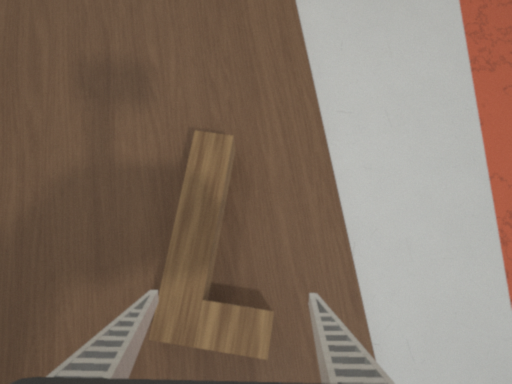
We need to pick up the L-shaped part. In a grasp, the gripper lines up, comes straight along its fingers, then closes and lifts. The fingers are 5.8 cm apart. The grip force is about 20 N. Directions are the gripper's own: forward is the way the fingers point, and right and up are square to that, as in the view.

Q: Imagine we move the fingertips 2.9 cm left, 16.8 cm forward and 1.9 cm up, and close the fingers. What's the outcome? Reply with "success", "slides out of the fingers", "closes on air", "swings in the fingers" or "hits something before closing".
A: success
